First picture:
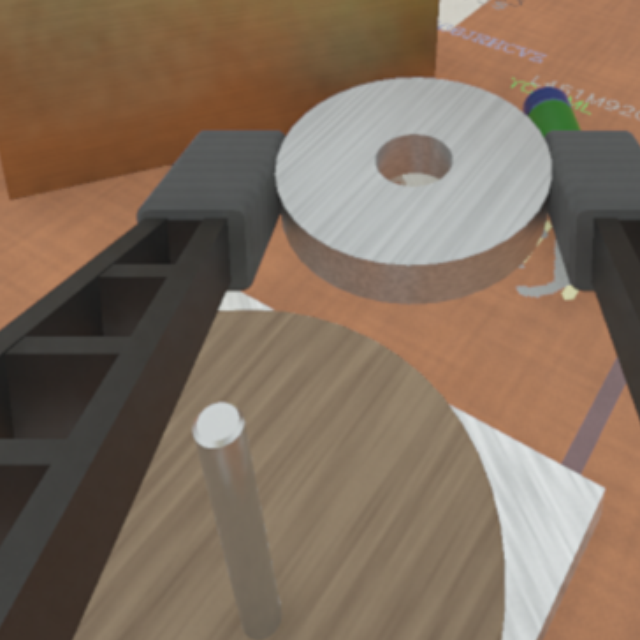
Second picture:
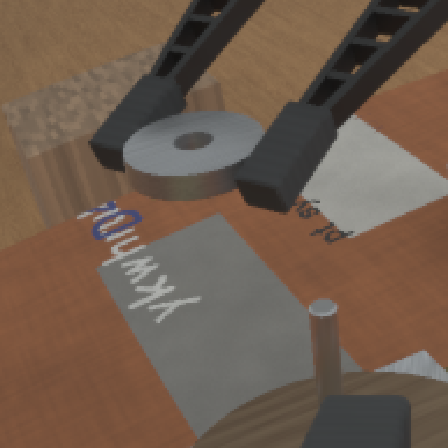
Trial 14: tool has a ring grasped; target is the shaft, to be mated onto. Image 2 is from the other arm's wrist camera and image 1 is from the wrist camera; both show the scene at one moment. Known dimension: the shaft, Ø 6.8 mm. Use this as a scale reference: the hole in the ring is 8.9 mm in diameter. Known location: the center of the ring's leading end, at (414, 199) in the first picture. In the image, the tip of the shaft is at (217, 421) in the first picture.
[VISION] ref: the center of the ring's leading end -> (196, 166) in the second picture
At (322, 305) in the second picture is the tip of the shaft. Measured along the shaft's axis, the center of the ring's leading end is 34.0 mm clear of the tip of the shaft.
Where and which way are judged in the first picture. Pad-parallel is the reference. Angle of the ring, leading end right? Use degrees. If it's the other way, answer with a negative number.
0
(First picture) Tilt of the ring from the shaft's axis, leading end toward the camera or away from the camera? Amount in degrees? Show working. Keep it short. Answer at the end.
Leading end at (414, 199)
10 mm back along its center line: (413, 133)
If it were straight, that would be at (413, 133)
The difference has a component of 0.0 px away from the camera
At about 5.94 px/mm, that's 0.0 / 5.94 = 0.0 mm
Its rear end leans asin(0.0 / 10) = 0° that way
Final answer: 0°
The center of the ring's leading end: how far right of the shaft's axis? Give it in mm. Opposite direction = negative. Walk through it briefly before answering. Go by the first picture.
Leading end at (414, 199), shaft at (217, 421)
Gap along the axis ≈ 34.0 mm
Pushed straight on, it lands at (417, 379)
Its miss has a component of 203.3 px right
Scale that way ≈ 7.5 px/mm
Offset = 203.3 / 7.5 = 27.1 mm
Final answer: 27.1
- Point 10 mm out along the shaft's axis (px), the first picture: (207, 374)
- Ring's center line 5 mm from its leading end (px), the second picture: (193, 145)
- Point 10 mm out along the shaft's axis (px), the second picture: (319, 270)
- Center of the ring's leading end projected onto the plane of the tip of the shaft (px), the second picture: (215, 291)
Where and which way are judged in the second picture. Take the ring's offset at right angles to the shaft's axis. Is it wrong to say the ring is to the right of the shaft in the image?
Yes
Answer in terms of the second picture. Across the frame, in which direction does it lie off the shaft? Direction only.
left
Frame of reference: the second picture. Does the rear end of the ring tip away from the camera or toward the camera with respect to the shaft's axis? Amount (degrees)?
0°
